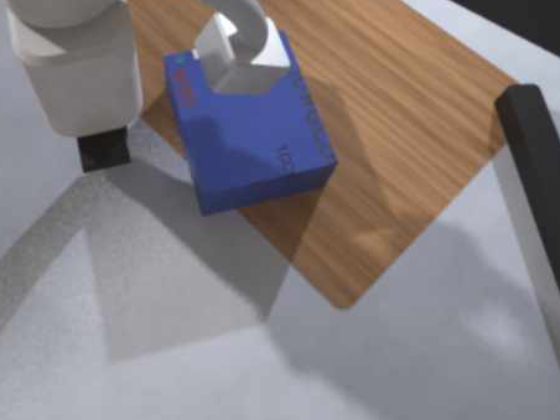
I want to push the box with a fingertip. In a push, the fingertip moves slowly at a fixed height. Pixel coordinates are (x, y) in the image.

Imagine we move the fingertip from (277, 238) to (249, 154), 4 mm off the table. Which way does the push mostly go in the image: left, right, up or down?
up

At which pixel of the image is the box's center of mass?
(243, 121)

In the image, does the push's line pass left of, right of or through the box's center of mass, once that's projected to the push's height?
Through it

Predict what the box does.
It slides along with almost no turn.
